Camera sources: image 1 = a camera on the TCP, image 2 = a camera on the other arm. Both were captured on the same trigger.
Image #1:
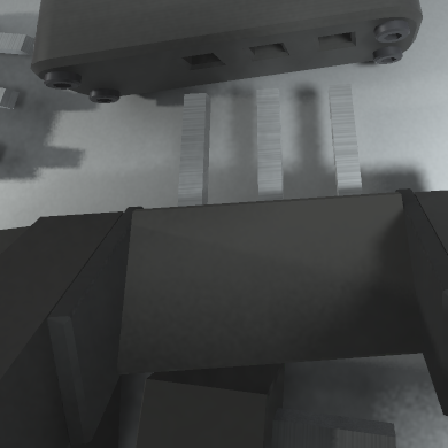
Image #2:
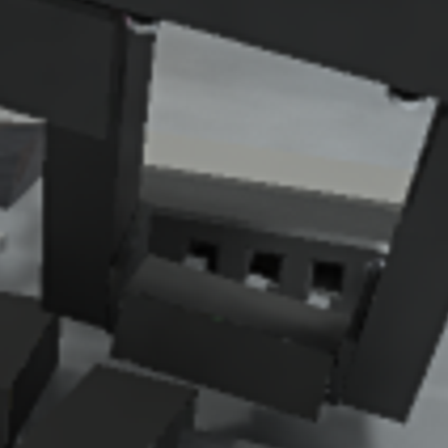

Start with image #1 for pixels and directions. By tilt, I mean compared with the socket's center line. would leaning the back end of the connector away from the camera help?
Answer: yes
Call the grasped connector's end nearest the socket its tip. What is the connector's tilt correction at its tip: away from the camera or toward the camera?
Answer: The tip needs 2° toward the camera.
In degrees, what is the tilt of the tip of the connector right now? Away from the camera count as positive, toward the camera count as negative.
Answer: +2°
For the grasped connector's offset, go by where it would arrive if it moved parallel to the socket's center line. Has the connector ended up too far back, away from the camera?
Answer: Yes
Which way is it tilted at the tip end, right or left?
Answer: right
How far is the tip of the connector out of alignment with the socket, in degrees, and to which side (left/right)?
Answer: 3 degrees, right
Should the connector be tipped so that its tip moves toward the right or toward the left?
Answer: Its tip should move toward the left.
